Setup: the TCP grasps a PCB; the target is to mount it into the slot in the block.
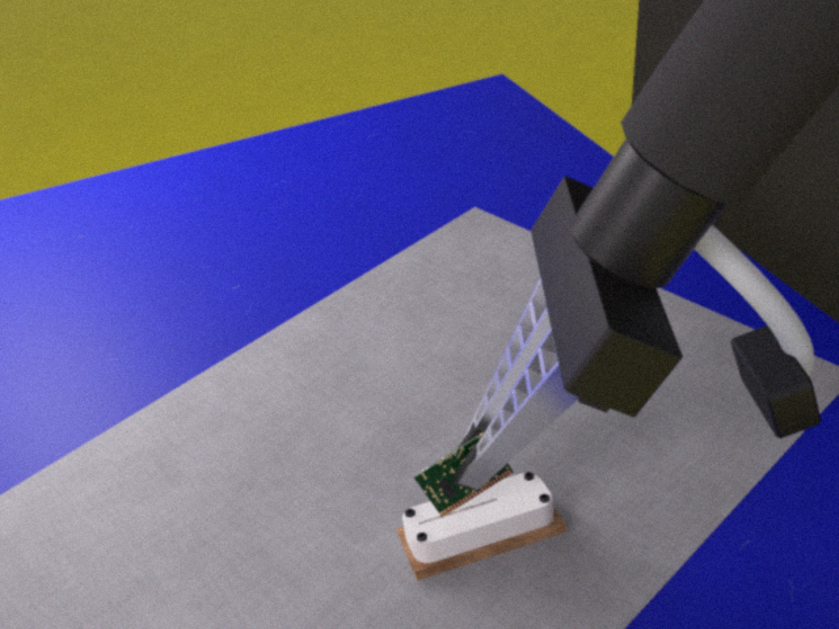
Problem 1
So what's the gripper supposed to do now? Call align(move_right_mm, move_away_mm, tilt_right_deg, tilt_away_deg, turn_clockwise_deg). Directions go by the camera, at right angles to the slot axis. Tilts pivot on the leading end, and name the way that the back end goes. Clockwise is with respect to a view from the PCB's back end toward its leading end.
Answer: align(-11.9, 6.5, 20, 5, -1)
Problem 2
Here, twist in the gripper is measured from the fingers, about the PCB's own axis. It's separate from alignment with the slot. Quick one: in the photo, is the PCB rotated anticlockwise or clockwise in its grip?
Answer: It's rotated anticlockwise in its grip.
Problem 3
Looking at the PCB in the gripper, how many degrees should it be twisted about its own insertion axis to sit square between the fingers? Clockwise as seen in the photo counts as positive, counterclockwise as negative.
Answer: 18.6°
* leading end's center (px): [477, 494]
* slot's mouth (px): [458, 511]
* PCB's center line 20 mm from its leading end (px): [462, 471]
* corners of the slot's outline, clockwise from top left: [418, 522], [496, 498], [497, 500], [419, 524]
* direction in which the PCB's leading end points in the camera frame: [0.45, 0.74, 0.51]
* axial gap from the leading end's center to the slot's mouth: 15.3 mm
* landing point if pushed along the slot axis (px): [480, 515]
